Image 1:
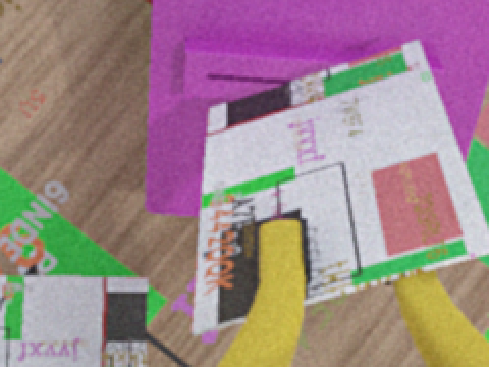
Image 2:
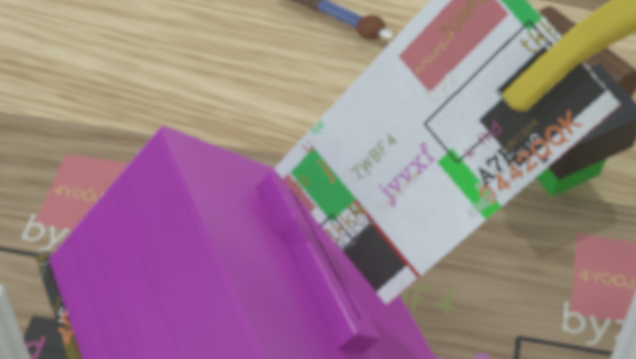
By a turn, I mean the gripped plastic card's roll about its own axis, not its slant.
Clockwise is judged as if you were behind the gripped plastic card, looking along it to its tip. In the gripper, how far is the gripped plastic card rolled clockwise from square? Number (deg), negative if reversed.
-20.0
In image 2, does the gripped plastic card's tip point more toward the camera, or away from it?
away
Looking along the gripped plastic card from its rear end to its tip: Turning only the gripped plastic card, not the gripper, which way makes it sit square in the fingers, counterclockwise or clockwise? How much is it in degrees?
20.0° clockwise
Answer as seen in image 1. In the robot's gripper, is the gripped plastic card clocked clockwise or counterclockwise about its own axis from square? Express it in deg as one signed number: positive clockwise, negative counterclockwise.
-20.0
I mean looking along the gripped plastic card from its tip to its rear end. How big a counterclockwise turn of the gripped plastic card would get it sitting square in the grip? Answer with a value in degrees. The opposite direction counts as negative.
20.0
